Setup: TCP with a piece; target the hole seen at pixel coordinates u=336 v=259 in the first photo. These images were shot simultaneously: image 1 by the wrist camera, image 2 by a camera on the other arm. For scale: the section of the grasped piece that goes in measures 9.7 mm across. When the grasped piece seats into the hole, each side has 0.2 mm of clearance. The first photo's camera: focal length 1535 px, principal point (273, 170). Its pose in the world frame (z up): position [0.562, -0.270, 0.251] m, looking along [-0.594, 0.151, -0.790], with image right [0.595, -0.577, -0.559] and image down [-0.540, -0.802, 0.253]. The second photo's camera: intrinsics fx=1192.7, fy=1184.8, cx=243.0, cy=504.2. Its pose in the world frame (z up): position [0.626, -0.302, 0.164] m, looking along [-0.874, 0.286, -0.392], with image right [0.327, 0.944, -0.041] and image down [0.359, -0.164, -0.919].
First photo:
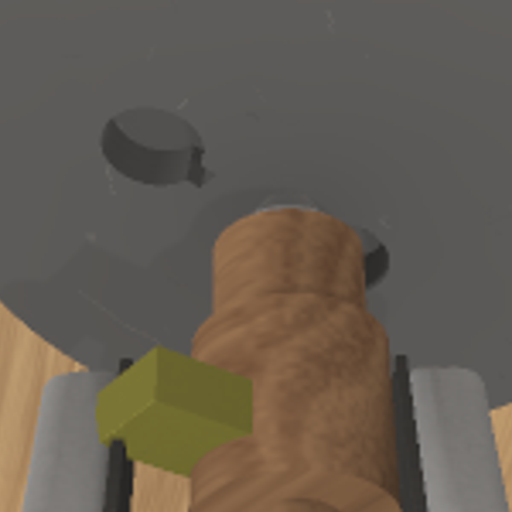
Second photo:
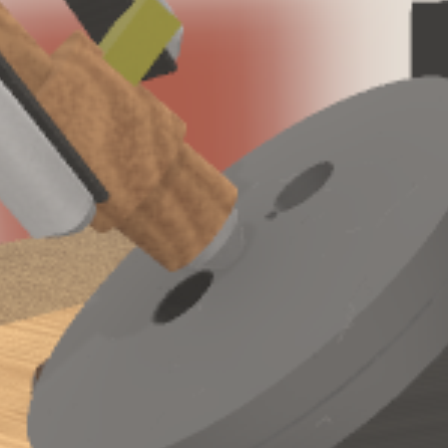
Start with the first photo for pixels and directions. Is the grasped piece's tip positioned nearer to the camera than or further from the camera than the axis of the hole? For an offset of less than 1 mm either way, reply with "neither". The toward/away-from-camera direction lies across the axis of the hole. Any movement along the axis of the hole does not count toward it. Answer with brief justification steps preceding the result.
The first photo: tip at (287, 206), hole at (336, 259)
The second photo: tip at (232, 254), hole at (182, 297)
Let g be the gap along the axis, d the offset away from the first photo's camera, and s the offset to the right in the first photo
s ≈ -5.6 mm
In the first photo it looks -4.6 mm out along the axis: 0.72 g + 0.69 d + 0.02 s = -4.6
In the second photo it looks 0.0 mm out along the axis: 0.94 g + 0.27 d - 0.2 s = 0.0
Solving: g = 1.0 mm, d = -7.5 mm
=> Nearer

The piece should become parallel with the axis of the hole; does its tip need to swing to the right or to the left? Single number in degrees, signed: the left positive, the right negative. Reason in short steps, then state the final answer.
Tip at (287, 206)
30 mm back along its center line: (293, 483)
If it were straight, that would be at (250, 454)
The difference has a component of 46.1 px to the right
At about 11.73 px/mm, that's 46.1 / 11.73 = 3.9 mm
Its back end leans asin(3.9 / 30) = 7° that way, so its tip points to the left
=> -7

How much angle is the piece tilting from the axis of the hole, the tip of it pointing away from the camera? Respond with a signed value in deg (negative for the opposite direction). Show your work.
If it were straight, the piece would be seen about 45° from end-on
It's seen about 53° from end-on
Its back end leans 53 - 45 = 8° further from the camera, so its tip points nearer to the camera
=> -8
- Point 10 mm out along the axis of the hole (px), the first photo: (328, 333)
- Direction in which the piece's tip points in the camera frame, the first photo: [-0.01, -0.78, 0.63]
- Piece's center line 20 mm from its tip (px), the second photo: (118, 159)
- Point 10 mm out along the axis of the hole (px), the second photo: (136, 243)
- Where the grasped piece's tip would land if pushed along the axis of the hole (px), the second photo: (236, 258)
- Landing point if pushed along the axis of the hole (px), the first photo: (287, 200)

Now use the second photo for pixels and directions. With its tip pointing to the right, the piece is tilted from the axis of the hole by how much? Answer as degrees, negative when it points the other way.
11
